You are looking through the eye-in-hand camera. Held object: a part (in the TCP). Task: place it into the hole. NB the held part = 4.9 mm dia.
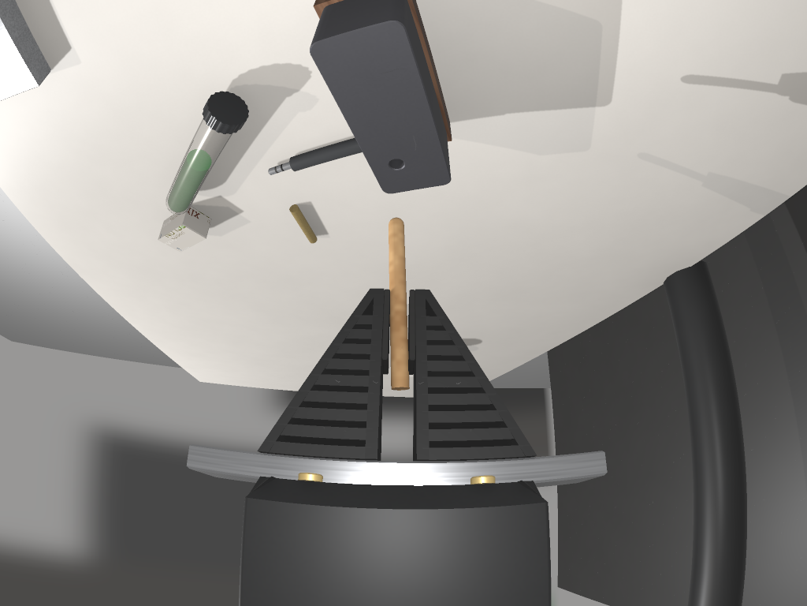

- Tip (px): (396, 218)
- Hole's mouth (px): (396, 164)
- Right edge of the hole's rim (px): (404, 164)
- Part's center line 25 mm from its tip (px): (397, 291)
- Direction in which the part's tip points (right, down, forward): [-0.03, -0.92, 0.38]
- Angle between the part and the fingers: 9 deg
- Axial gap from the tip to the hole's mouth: 23.2 mm
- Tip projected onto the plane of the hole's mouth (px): (396, 164)

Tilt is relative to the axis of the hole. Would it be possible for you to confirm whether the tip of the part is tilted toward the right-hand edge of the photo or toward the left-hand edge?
It is tilted toward the left-hand edge.

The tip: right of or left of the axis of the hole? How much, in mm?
0.0 mm

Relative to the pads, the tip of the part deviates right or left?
Left
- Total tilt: 2 deg
